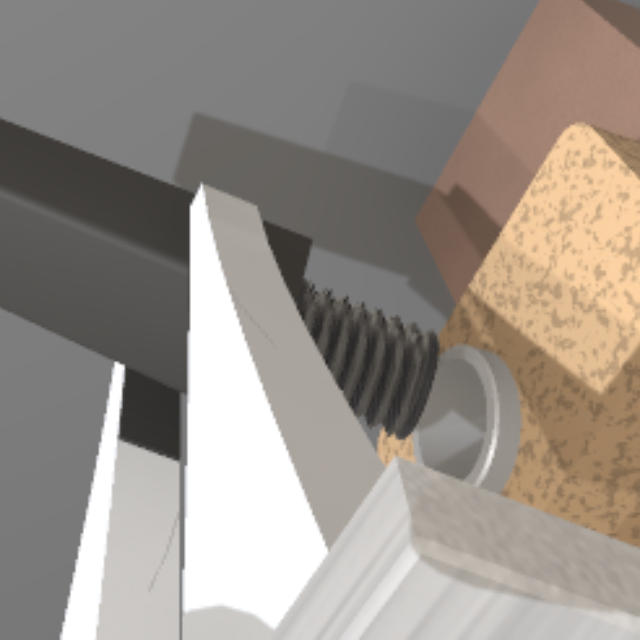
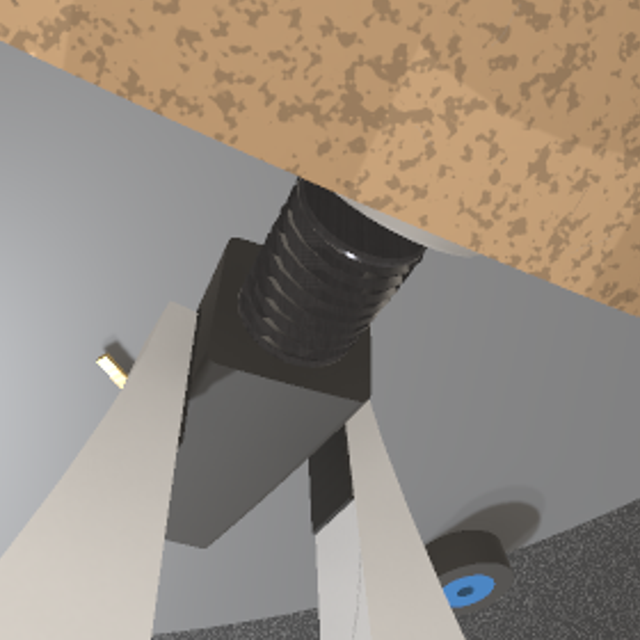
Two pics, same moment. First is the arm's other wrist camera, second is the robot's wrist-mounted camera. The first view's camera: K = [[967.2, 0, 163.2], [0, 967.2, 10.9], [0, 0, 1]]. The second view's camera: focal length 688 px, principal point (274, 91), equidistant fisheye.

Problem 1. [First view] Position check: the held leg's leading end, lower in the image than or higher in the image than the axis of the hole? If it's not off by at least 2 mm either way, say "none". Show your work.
Tip at (420, 386), hole at (451, 420)
Gap along the axis ≈ 3.3 mm
Pushed straight in, it lands at (440, 392)
Its miss has a component of 24.9 px toward the top of the picture
Scale that way ≈ 7.62 px/mm
Offset = 24.9 / 7.62 = 3.3 mm
Final answer: Higher
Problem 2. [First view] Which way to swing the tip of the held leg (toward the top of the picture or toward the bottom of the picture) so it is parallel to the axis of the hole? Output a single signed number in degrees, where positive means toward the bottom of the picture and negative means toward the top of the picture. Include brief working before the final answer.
Tip at (420, 386)
50 mm back along its center line: (94, 248)
If it were straight, that would be at (82, 292)
The difference has a component of 50.3 px toward the top of the picture
At about 7.43 px/mm, that's 50.3 / 7.43 = 6.8 mm
Its back end leans asin(6.8 / 50) = 8° that way, so its tip points toward the bottom of the picture
Final answer: -8
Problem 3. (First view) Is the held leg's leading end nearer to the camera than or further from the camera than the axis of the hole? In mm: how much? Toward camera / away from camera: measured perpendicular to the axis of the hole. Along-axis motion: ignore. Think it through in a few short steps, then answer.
The first view: tip at (420, 386), hole at (451, 420)
The second view: tip at (368, 204), hole at (396, 197)
Let g be the gap along the axis, d the offset away from the first view's camera, and s the offset downward in the first view
s ≈ -3.3 mm
In the first view it looks 4.7 mm out along the axis: 0.85 g + 0.53 d + 0.01 s = 4.7
In the second view it looks 2.1 mm out along the axis: 0.97 g - 0.25 d + 0.07 s = 2.1
Solving: g = 3.3 mm, d = 3.6 mm
Final answer: 3.6 mm further
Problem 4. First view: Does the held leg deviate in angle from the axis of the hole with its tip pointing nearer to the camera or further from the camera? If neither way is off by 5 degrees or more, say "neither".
Nearer
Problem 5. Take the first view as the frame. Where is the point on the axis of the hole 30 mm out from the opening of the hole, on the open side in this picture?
(249, 366)
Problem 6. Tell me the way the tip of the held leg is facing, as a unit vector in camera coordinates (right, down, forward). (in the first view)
[0.92, 0.35, -0.16]
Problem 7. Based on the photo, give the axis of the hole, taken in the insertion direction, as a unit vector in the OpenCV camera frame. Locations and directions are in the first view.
[0.93, 0.32, 0.18]
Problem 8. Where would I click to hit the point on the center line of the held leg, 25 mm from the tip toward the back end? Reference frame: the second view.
(283, 335)
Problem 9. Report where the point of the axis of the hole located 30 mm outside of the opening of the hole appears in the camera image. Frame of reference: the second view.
(262, 415)
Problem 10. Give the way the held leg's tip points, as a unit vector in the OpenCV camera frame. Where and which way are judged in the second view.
[0.35, -0.77, -0.53]
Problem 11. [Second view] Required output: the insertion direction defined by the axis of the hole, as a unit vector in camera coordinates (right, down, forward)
[0.44, -0.87, -0.21]
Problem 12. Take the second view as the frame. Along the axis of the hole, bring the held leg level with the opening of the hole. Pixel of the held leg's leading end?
(383, 177)
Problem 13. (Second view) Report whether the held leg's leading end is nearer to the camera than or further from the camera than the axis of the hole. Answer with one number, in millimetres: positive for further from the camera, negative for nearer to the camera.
+4.4
